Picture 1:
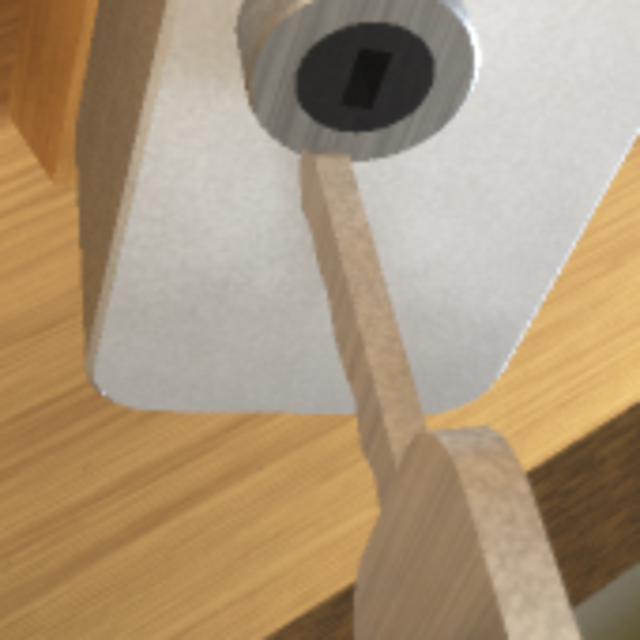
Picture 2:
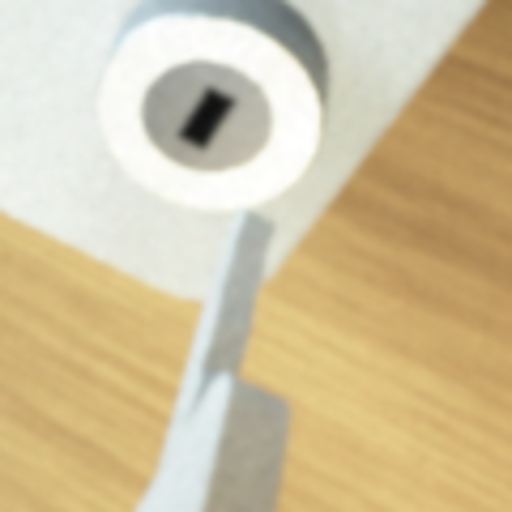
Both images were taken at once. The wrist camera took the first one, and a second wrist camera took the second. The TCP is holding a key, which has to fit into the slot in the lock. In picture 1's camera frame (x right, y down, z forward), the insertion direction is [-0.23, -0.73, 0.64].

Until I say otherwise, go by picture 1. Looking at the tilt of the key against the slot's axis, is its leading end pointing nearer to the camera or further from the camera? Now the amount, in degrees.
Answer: nearer, 4°

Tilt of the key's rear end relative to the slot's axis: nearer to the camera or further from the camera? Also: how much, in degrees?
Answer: further, 4°

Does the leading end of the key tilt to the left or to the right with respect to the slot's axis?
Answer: left

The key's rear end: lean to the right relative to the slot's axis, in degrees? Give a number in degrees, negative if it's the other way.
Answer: 2

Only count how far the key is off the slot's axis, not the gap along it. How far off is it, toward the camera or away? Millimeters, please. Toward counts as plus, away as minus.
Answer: +2.7 mm

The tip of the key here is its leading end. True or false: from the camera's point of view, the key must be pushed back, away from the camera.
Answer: True

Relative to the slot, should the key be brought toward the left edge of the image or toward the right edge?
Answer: It should be brought toward the right edge.

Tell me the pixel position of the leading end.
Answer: [317, 156]

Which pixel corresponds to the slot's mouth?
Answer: [365, 79]

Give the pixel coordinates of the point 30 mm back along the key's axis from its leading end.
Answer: [408, 496]

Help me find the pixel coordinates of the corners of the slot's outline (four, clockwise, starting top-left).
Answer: [359, 48], [392, 52], [371, 109], [339, 105]

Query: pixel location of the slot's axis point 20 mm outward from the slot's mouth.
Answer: [413, 252]

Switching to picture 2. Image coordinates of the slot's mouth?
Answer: [206, 118]

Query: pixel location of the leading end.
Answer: [252, 221]

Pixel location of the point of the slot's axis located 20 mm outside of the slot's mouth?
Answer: [169, 260]

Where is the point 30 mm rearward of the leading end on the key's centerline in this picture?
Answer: [186, 480]

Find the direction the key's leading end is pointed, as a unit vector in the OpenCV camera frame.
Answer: [0.25, -0.53, 0.81]

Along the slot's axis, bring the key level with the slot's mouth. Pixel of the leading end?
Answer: [265, 150]

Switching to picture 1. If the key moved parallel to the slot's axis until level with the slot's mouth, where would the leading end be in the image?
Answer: [297, 69]
